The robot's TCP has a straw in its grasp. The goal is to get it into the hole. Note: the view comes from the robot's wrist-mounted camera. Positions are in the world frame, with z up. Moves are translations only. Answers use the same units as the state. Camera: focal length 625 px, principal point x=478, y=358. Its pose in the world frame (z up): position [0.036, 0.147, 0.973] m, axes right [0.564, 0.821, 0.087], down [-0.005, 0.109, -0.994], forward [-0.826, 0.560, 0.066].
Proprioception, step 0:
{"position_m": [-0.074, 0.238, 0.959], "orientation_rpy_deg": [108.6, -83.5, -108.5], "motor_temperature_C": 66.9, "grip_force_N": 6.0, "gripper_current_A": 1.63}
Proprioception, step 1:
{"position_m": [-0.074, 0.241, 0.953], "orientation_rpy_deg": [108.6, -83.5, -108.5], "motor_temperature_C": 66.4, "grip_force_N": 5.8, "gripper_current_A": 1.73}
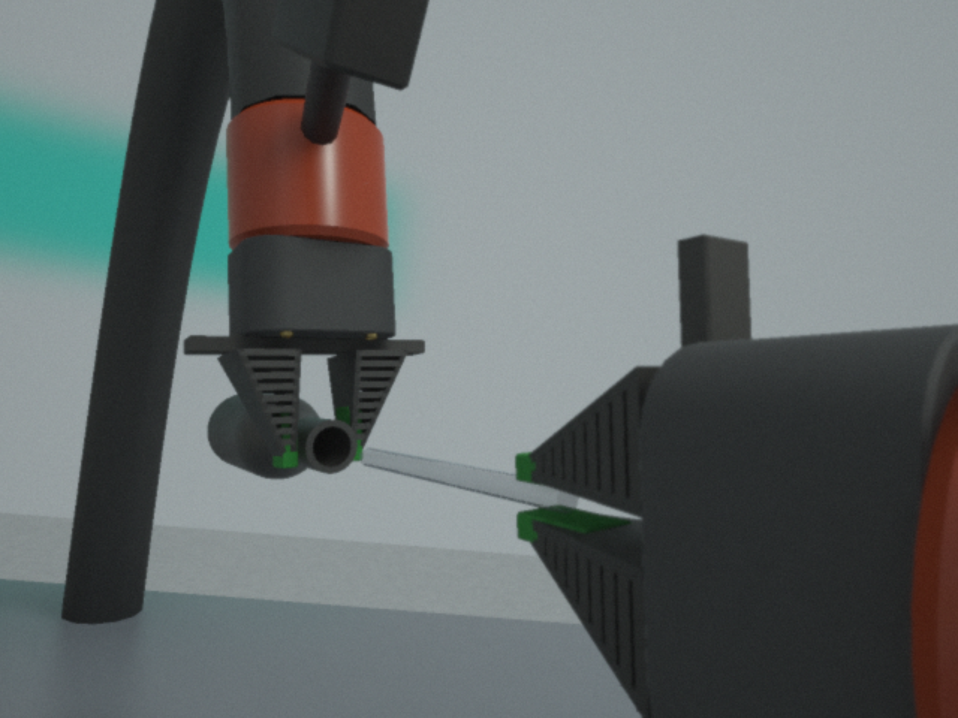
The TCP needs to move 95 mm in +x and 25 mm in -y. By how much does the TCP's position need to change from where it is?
[0.095, -0.025, 0.000]

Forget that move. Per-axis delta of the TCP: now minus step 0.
[0.000, 0.003, -0.006]

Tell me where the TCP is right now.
[-0.074, 0.241, 0.953]
